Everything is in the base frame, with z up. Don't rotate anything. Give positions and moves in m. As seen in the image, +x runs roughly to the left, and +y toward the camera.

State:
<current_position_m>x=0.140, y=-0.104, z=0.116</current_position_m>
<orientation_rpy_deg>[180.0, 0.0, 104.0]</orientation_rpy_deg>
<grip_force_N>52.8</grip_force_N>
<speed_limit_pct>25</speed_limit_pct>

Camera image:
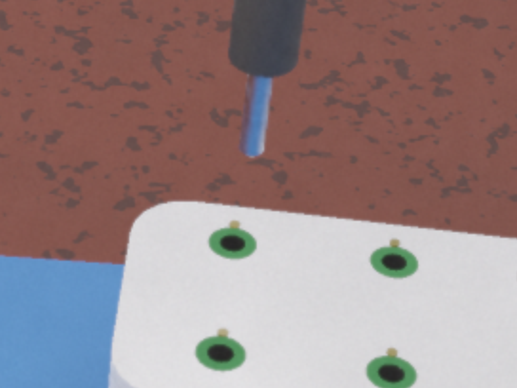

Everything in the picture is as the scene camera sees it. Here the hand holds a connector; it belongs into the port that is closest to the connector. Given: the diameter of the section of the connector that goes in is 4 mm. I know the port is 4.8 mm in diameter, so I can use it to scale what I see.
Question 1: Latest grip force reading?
52.8 N
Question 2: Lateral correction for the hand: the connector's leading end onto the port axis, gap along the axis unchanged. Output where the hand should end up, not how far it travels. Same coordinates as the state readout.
x=0.141, y=-0.103, z=0.116
